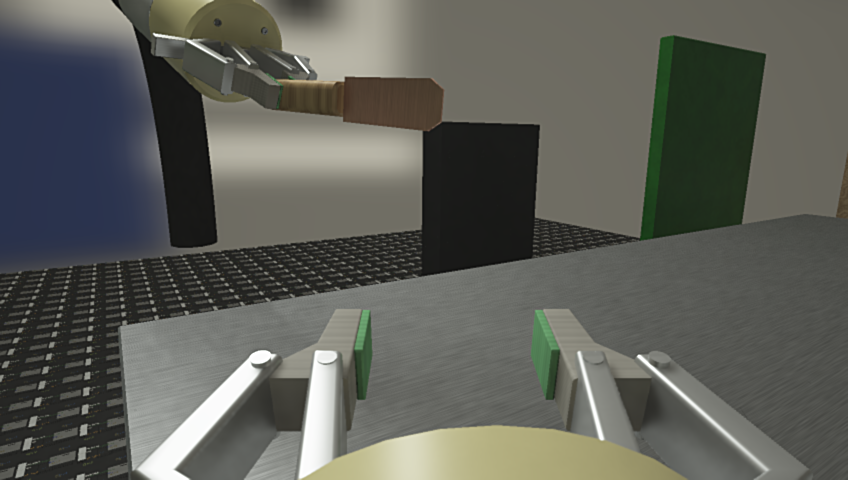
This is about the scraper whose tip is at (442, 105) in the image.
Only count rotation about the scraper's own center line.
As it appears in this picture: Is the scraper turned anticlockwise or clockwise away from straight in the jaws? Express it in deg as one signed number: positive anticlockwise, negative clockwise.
-0.6
